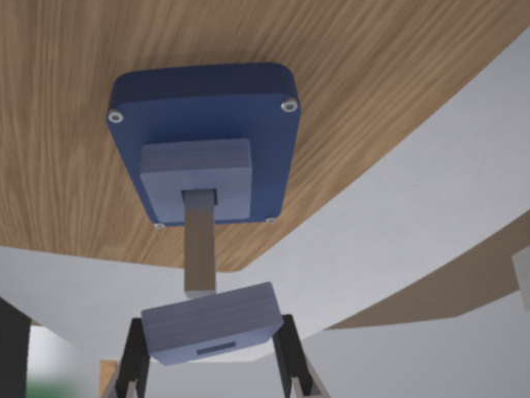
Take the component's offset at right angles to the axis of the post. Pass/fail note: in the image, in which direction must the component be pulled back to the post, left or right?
Left
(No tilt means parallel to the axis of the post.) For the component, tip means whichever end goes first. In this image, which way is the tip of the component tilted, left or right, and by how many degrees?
Left, 12 degrees
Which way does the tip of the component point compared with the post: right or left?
Left
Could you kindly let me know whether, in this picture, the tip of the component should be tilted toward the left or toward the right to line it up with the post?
The tip should be tilted toward the right.
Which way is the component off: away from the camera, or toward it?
toward
